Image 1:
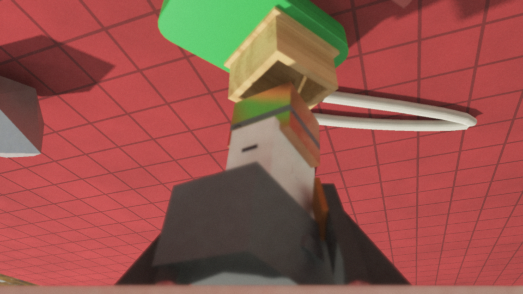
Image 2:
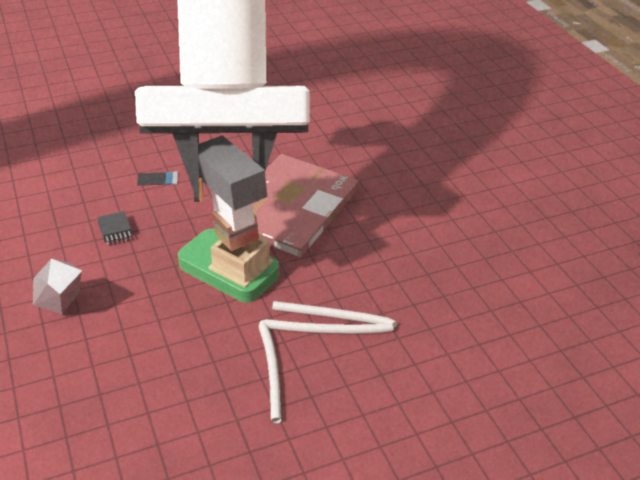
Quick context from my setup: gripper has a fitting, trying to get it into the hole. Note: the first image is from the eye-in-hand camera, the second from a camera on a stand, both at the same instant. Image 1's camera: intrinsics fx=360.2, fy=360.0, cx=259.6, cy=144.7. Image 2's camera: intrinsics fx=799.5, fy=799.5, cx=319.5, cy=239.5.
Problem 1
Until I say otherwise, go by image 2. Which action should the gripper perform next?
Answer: Tilt the fitting's back end 4.2° right and 3.5° to the near side, pivoting on its tip. Twist it 21.4° counterclockwise, as seen from its back end. Move the fitting 2 mm right and 1 mm to the far side. Then slide it straight in.

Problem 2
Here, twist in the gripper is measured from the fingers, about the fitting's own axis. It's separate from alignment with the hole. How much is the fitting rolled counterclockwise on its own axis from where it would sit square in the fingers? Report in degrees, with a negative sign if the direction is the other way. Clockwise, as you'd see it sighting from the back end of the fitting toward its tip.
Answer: 30.9
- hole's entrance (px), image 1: (282, 93)
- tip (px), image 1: (277, 111)
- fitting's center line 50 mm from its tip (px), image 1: (269, 234)
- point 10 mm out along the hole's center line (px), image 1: (283, 113)
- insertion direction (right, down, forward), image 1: [0.00, -0.82, 0.57]
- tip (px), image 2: (237, 237)
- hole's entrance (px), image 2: (240, 244)
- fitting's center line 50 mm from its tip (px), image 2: (229, 180)
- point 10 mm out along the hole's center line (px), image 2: (239, 233)
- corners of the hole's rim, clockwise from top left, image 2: (217, 246), (237, 229), (262, 241), (243, 259)
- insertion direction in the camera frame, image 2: [-0.03, 0.75, 0.66]
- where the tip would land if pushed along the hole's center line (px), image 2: (237, 245)
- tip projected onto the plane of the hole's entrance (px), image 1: (277, 96)

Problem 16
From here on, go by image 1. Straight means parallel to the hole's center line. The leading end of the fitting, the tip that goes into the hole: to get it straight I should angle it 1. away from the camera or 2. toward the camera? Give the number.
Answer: 2

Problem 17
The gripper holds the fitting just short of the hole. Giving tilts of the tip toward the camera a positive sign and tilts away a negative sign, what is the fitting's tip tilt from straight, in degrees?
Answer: -3.6°
